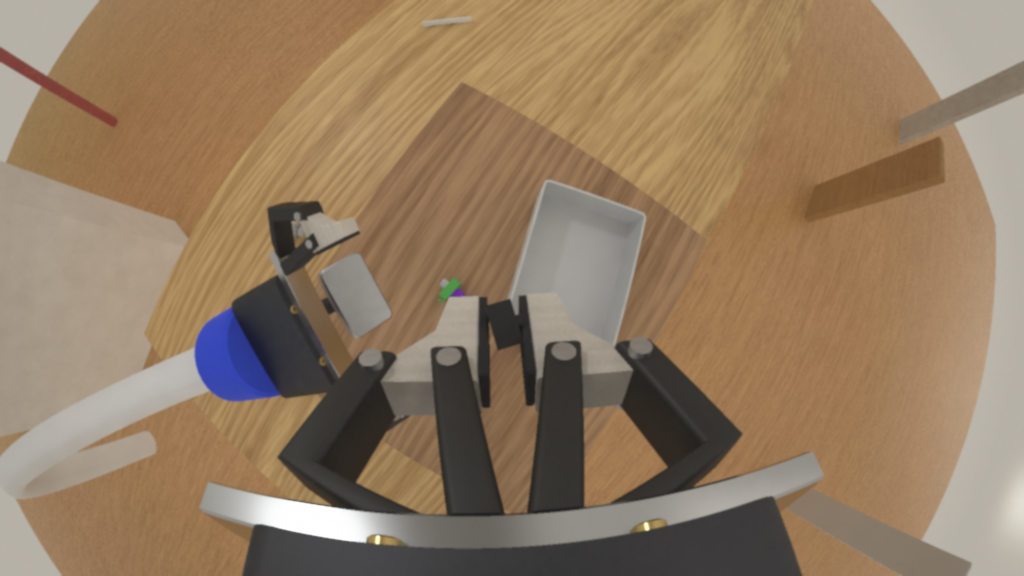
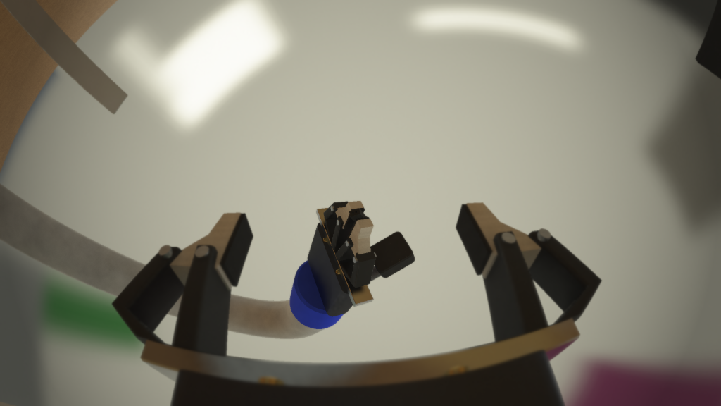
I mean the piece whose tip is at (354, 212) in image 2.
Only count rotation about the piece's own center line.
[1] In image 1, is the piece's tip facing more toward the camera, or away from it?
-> away

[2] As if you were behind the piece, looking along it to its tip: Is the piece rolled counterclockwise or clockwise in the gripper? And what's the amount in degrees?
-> 14° counterclockwise
